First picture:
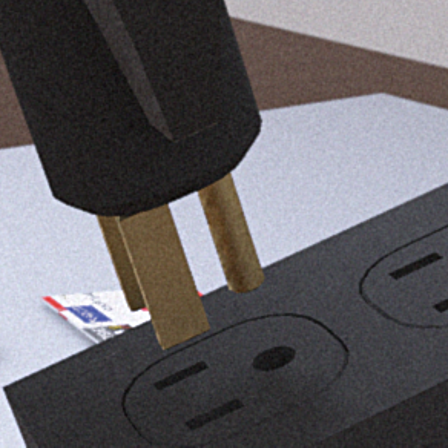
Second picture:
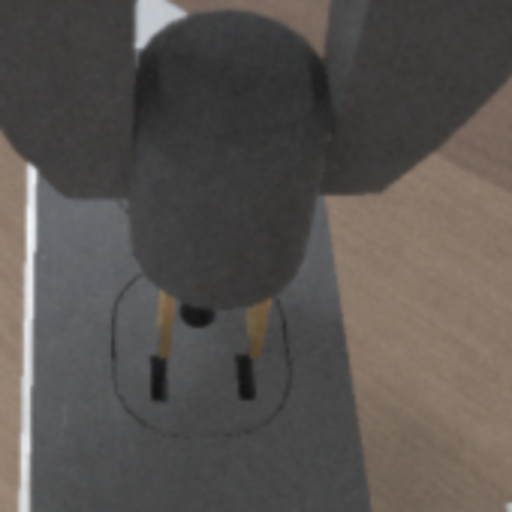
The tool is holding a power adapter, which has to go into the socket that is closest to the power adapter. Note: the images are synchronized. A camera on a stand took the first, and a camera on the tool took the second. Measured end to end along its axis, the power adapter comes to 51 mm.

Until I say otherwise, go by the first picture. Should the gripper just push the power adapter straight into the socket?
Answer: Yes. It's lined up and straight, so slide it straight in.
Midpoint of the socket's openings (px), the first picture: (233, 377)
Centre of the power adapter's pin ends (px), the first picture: (205, 304)
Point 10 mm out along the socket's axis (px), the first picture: (209, 310)
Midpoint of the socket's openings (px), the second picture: (200, 346)
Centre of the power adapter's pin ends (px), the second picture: (205, 307)
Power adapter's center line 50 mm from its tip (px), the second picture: (234, 80)
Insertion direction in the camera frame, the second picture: [-0.03, 0.70, 0.71]
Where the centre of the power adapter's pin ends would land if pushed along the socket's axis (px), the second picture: (201, 347)
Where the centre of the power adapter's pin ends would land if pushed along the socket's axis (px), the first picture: (232, 378)
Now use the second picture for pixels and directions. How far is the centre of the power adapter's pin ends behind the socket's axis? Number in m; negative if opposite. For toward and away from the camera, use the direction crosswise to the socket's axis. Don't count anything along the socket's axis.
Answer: -0.0002
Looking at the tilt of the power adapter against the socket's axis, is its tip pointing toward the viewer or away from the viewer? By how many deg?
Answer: Toward, 1°
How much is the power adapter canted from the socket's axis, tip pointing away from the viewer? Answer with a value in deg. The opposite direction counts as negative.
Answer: -1
